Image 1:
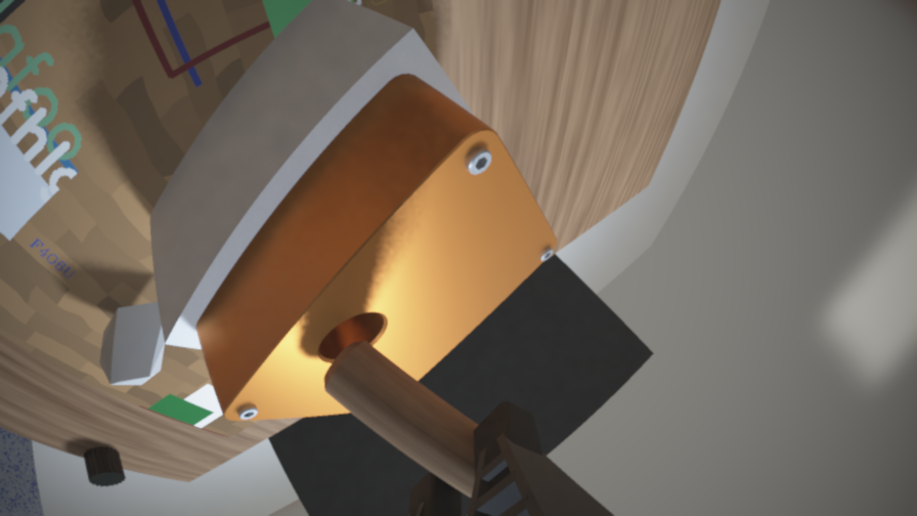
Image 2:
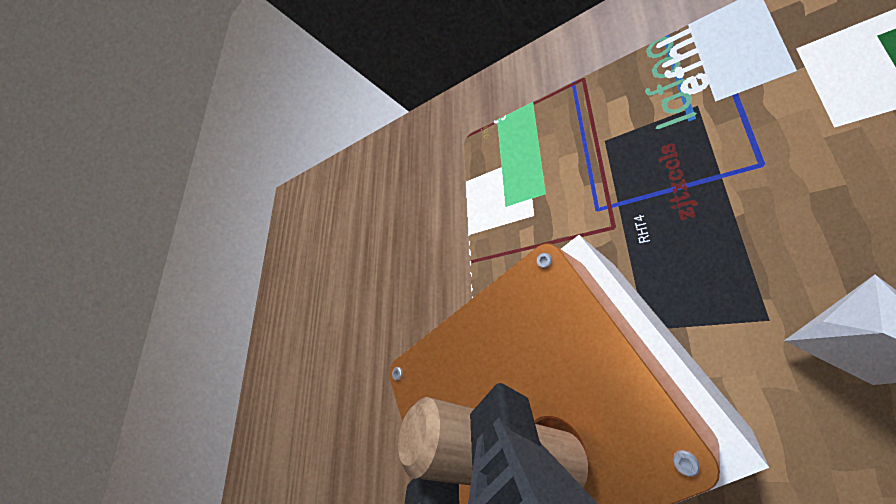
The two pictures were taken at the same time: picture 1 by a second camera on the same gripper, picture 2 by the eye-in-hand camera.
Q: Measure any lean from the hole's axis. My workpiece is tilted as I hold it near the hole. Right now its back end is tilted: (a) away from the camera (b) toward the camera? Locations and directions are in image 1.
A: a
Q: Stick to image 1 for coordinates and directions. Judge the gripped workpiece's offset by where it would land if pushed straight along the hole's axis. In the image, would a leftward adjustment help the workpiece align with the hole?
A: No
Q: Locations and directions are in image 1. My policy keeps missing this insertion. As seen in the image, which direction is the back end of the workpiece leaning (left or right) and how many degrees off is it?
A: Right, 20 degrees
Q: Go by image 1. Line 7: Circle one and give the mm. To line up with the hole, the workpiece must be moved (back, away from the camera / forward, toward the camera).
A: Back, away from the camera, 1.0 mm
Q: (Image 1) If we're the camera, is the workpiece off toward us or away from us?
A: toward us
